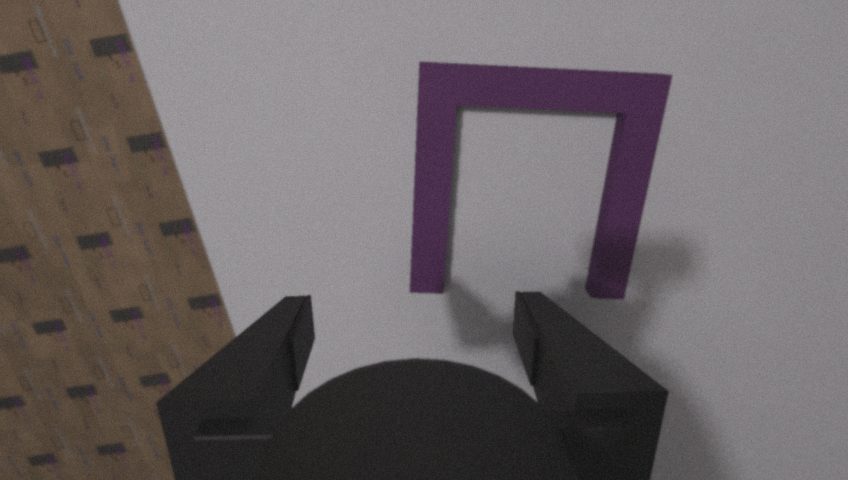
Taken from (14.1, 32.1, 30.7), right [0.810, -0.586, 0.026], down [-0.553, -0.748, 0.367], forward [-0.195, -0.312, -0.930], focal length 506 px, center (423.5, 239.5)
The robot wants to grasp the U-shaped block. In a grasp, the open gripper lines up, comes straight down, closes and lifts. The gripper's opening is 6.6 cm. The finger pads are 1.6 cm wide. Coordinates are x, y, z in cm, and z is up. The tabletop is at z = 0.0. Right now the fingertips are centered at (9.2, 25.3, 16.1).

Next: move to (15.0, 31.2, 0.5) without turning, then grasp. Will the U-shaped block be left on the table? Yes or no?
Yes
